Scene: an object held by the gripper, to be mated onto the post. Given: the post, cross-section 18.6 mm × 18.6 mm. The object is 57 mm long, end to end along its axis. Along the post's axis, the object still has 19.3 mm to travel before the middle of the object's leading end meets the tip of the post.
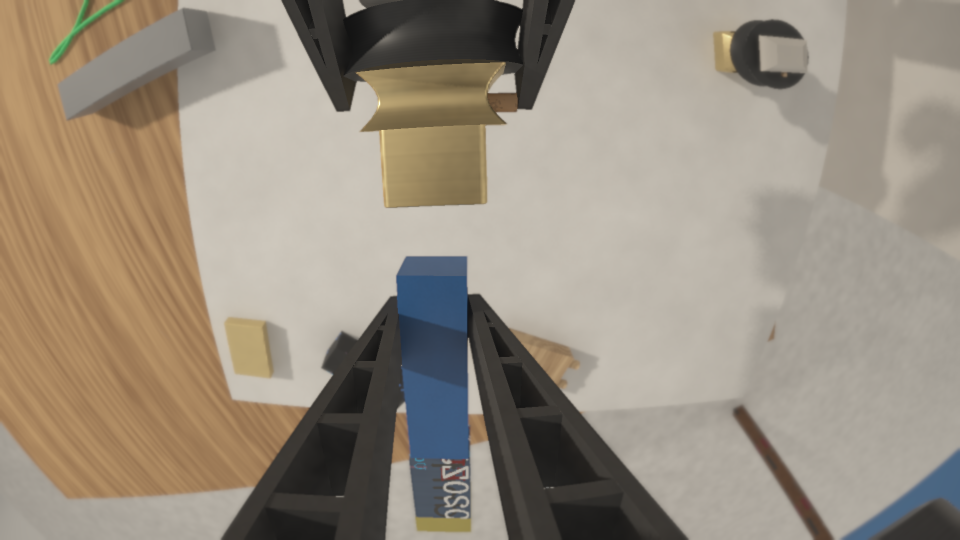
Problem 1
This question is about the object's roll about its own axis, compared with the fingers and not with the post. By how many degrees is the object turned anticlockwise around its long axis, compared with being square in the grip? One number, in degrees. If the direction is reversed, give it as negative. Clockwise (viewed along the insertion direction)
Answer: -3
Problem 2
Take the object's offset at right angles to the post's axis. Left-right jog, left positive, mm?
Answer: 1.9 mm
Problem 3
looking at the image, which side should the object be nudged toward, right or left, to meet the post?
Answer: left
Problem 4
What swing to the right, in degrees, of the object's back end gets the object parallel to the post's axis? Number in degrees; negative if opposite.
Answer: 2
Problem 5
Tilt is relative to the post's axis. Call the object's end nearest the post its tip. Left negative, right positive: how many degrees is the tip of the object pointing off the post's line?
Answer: 2°
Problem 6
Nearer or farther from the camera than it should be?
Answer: nearer
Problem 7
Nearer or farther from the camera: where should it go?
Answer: farther
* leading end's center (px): (439,198)
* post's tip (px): (434,265)
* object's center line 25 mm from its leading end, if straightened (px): (439,102)
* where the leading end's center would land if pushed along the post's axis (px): (441,268)
